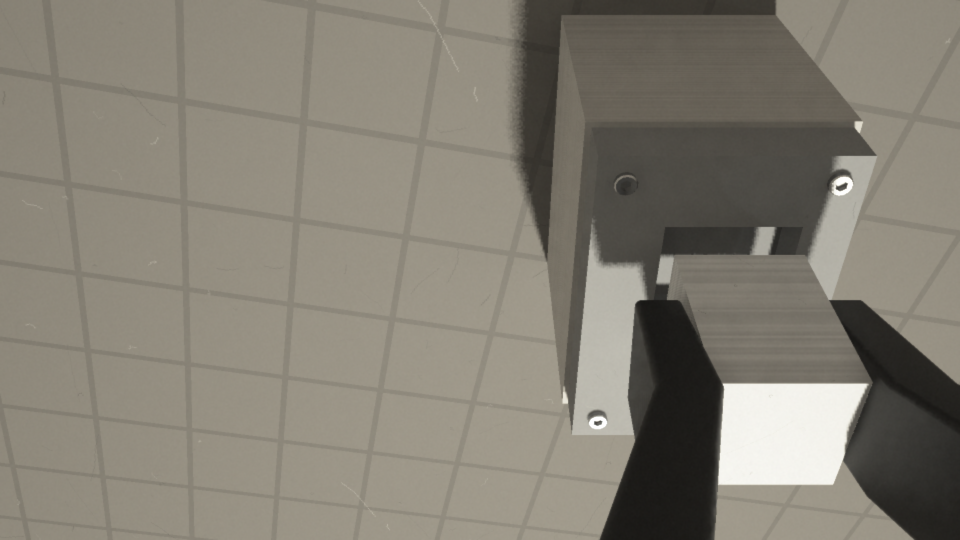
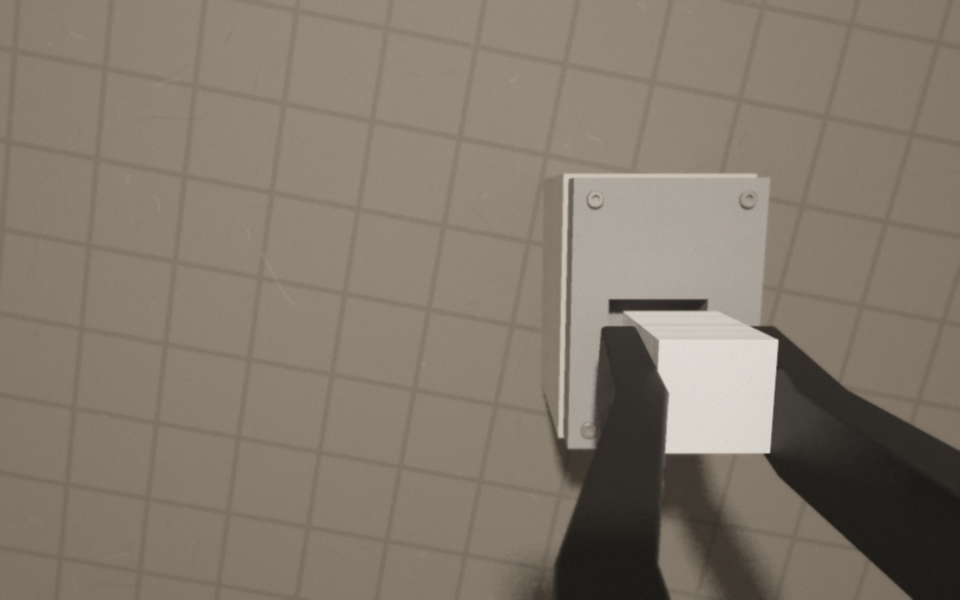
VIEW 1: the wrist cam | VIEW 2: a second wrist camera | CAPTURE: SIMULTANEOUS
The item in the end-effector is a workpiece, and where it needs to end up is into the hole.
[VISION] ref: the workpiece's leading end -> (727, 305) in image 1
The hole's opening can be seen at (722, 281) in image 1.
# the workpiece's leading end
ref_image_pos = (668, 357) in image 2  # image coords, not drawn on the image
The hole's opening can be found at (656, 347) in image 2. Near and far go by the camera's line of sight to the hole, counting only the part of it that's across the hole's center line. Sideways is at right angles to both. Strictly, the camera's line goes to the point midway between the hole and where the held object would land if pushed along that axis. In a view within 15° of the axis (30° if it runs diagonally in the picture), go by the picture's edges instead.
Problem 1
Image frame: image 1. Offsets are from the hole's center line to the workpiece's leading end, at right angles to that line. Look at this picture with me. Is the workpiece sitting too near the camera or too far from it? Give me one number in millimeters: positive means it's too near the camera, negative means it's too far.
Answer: +1.0 mm
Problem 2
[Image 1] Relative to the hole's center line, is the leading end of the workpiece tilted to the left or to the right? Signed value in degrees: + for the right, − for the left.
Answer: 0
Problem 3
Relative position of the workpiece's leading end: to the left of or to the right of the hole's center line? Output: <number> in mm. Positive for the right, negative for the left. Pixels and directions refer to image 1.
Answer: -0.6
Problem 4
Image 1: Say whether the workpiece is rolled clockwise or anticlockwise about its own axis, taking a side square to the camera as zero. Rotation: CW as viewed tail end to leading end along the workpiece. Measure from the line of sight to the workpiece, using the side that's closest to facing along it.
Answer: Clockwise
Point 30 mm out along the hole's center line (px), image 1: (762, 387)
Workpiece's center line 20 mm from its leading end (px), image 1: (755, 378)
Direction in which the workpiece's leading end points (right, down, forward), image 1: [0.00, -0.60, 0.80]
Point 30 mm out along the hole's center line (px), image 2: (692, 379)
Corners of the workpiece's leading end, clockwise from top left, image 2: (623, 311), (718, 311), (712, 402), (620, 402)
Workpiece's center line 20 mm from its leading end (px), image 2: (694, 379)
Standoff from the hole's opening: 8.3 mm
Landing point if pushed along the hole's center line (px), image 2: (659, 349)
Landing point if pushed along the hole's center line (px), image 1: (718, 279)
